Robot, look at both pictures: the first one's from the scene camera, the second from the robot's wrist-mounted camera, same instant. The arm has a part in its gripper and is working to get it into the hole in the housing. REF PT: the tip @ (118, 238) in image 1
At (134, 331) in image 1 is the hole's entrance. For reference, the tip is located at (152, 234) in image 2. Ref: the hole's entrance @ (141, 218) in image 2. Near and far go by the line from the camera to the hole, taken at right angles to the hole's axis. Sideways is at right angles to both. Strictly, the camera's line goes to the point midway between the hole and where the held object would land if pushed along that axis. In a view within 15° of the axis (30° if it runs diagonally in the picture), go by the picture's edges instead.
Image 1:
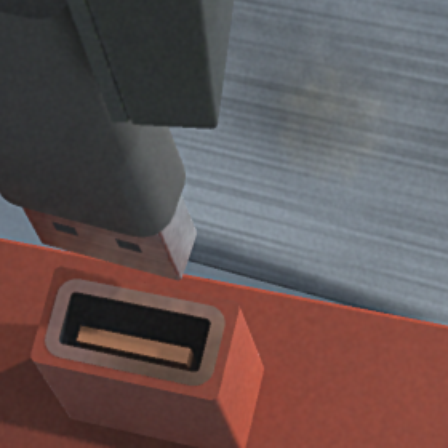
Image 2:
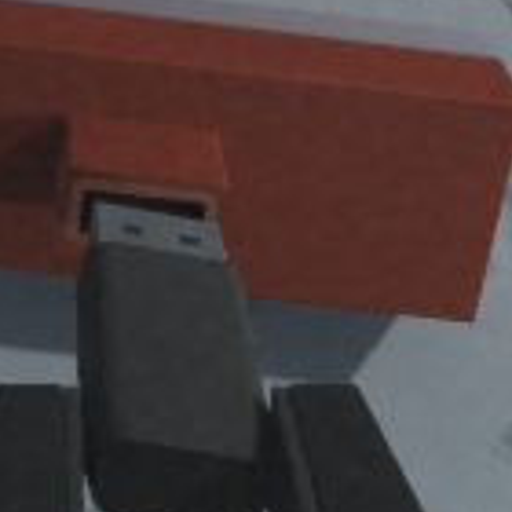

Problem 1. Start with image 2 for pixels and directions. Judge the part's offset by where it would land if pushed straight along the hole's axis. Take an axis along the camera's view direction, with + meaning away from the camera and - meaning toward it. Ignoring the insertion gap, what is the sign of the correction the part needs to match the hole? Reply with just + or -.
+
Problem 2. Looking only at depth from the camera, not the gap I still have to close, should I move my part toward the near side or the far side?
Toward the far side.
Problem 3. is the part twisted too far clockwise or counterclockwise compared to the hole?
clockwise
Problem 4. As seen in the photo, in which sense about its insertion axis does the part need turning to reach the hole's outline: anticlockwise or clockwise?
anticlockwise
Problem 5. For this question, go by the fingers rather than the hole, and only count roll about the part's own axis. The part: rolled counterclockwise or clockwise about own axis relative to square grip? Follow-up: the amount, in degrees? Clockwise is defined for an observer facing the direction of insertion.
Clockwise, 11 degrees
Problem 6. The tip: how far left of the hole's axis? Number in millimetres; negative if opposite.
-0.9
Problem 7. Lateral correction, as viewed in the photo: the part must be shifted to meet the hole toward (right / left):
Left
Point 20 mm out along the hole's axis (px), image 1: (89, 245)
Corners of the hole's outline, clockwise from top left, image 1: (71, 291), (212, 319), (198, 373), (57, 343)
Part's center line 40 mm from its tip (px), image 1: (12, 16)
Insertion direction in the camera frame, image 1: [0.31, 0.46, 0.83]
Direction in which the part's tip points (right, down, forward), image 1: [0.31, 0.46, 0.83]
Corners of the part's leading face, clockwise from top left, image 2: (94, 200), (221, 223), (210, 267), (84, 244)
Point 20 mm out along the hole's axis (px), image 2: (149, 301)
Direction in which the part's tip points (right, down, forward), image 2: [0.00, -0.46, 0.89]
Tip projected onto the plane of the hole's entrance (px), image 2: (147, 184)
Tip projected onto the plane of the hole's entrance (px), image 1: (145, 292)
